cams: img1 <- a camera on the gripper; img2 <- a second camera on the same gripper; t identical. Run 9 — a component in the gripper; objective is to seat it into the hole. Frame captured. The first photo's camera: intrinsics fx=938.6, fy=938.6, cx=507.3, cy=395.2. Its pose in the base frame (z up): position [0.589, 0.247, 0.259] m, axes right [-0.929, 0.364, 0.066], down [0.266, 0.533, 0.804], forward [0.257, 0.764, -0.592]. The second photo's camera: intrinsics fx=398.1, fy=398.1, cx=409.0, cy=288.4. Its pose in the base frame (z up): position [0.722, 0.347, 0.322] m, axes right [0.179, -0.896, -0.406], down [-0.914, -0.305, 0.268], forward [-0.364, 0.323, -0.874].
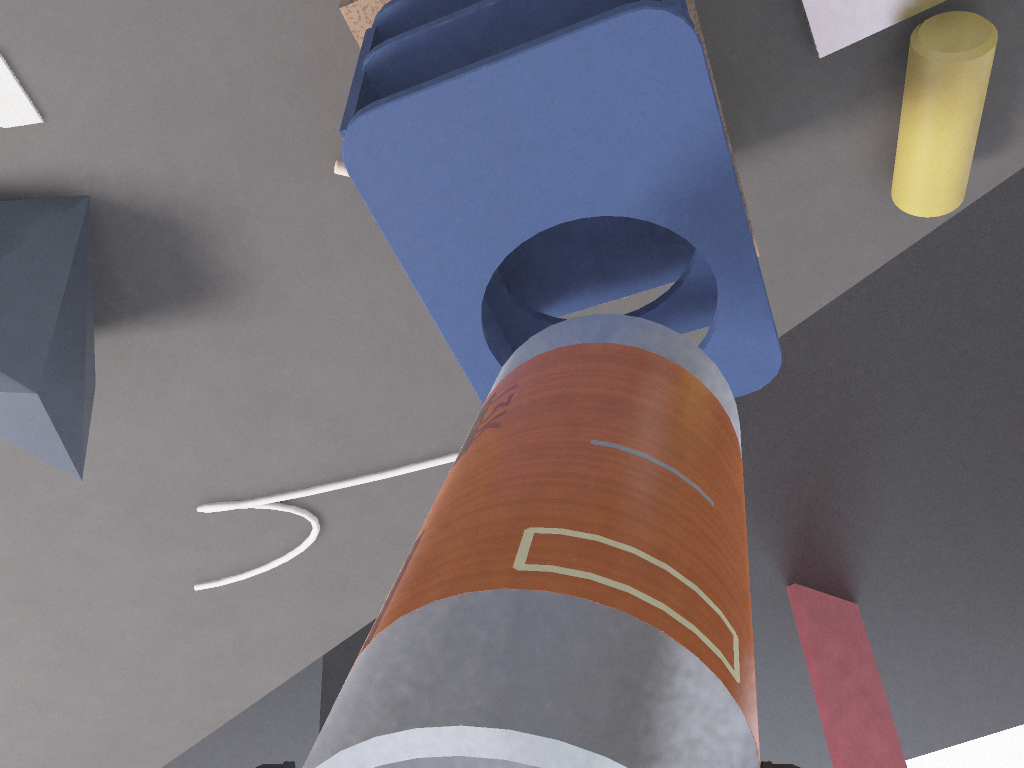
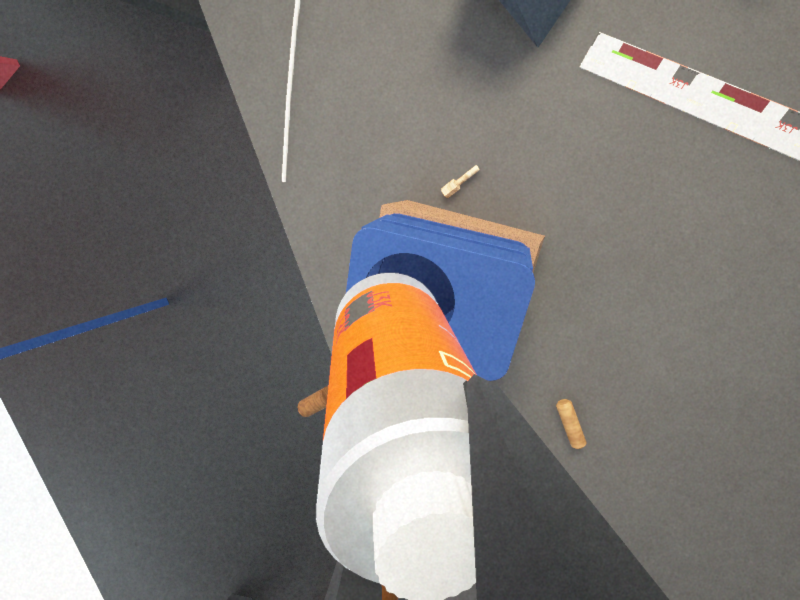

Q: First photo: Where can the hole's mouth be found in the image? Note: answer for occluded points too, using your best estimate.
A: (599, 317)
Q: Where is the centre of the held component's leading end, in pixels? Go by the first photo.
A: (611, 428)
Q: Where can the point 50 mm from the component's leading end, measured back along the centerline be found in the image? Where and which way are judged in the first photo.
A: (584, 554)
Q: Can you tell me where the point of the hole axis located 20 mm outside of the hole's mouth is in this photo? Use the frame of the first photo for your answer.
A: (605, 370)
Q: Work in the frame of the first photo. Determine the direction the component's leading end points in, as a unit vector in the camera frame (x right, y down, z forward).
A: [0.19, -0.42, 0.89]
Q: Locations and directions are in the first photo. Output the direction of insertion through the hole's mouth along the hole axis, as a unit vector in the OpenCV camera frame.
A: [0.00, -0.70, 0.72]
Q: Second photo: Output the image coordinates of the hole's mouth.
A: (407, 299)
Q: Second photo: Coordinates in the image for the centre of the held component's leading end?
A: (388, 321)
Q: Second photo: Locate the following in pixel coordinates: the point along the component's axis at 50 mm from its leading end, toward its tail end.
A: (397, 368)
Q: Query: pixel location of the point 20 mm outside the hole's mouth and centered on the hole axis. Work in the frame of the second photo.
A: (399, 311)
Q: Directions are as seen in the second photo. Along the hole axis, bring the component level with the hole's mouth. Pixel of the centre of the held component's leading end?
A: (405, 297)
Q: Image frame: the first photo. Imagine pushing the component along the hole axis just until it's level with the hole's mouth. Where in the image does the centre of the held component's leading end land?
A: (599, 322)
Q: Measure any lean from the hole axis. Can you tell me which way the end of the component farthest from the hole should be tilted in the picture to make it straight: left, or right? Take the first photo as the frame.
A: Right
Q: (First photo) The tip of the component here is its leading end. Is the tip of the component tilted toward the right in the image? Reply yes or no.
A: yes
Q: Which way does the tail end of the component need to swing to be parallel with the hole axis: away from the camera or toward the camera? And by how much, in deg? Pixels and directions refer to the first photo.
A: Away, 20°
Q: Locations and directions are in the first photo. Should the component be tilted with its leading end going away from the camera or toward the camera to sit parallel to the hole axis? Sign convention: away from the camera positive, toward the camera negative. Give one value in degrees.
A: -20
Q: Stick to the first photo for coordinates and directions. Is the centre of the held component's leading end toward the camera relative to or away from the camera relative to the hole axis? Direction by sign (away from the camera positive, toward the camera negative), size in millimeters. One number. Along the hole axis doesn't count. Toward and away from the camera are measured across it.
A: 1.6
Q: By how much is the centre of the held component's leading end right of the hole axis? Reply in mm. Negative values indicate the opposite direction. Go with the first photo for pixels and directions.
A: -0.2
